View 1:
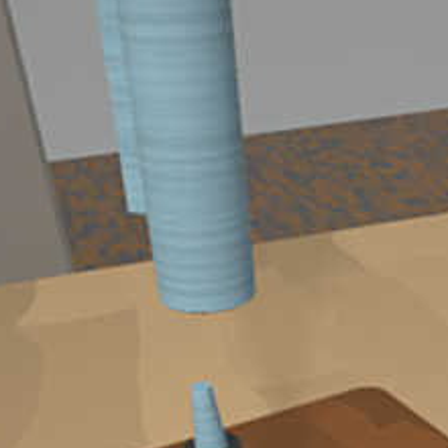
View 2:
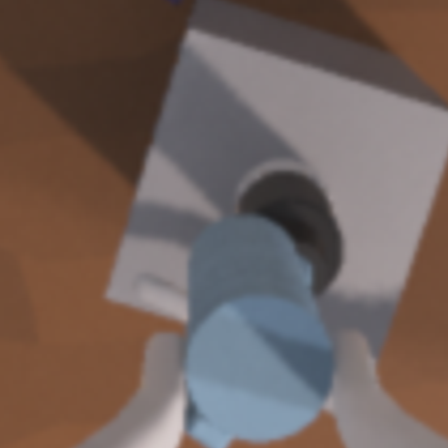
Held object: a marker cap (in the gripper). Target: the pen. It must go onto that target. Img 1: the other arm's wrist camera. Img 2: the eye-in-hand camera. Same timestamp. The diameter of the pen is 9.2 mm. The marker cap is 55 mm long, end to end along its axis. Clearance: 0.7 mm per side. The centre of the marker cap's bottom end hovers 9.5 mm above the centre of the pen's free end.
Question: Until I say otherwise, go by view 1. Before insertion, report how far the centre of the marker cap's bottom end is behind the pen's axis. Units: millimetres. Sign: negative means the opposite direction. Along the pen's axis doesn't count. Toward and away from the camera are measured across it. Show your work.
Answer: View 1: leading end at (208, 296), pen at (200, 386)
View 2: leading end at (243, 269), pen at (297, 289)
Let g be the gap along the axis, d the offset away from view 1's camera, and s the offset to the right in view 1
s ≈ 3.1 mm
In view 1 it looks 11.8 mm out along the axis: 0.91 g + 0.42 d - 0.01 s = 11.8
In view 2 it looks -5.9 mm across the axis (right is positive): -0.92 d + 0.39 s = -5.9
Solving: g = 9.4 mm, d = 7.7 mm
Final answer: 7.7
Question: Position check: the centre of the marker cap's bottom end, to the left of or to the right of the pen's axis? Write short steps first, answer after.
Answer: Leading end at (208, 296), pen at (200, 386)
Gap along the axis ≈ 9.5 mm
Pushed straight on, it lands at (218, 360)
Its miss has a component of 22.4 px to the right
Scale that way ≈ 7.29 px/mm
Offset = 22.4 / 7.29 = 3.1 mm
Final answer: right
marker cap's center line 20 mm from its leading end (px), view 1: (190, 142)
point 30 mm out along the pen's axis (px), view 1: (158, 155)
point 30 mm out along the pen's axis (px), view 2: (309, 349)
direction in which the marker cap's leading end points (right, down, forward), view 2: [-0.08, -0.14, 0.99]
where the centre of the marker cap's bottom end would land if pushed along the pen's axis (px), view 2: (242, 253)
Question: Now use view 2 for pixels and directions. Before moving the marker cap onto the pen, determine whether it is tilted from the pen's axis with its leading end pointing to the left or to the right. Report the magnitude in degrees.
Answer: left, 1 deg
